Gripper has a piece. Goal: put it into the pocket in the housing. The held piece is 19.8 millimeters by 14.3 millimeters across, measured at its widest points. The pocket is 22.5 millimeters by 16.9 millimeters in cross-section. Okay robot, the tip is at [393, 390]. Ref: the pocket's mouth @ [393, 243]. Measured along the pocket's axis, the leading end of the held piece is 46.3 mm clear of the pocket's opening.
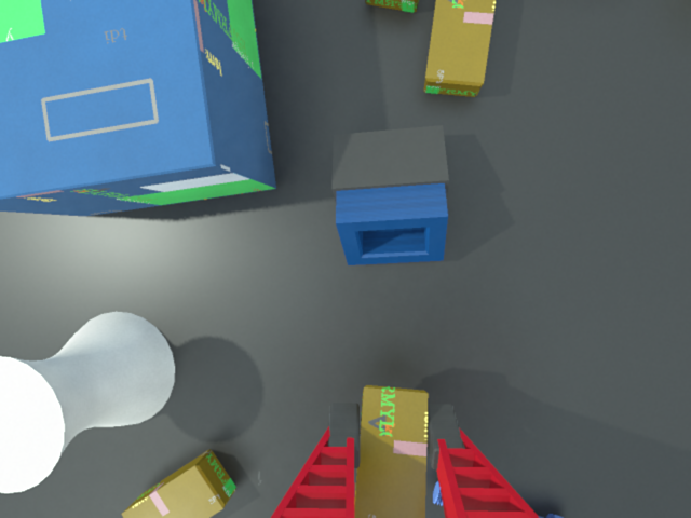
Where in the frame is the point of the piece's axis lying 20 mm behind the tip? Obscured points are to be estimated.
[390, 456]
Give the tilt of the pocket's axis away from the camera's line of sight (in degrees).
60 deg
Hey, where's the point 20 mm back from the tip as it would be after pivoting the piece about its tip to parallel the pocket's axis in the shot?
[396, 456]
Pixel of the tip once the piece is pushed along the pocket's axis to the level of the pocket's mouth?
[389, 263]
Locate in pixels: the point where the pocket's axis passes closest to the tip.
[398, 379]
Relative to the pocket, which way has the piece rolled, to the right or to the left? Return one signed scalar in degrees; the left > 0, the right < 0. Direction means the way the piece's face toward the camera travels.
-8
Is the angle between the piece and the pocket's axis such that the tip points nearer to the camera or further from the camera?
nearer
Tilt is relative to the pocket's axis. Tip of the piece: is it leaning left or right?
Right.
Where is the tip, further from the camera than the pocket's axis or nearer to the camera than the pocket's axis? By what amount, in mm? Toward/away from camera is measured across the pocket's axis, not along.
further, 15 mm
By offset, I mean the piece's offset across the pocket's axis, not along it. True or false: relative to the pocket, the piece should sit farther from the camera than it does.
False
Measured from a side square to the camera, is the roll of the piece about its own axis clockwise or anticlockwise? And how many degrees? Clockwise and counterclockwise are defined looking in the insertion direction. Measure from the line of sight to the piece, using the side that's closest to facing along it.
clockwise, 5 deg
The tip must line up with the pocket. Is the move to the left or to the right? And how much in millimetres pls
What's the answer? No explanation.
right, 2 mm
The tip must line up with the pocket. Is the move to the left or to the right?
right
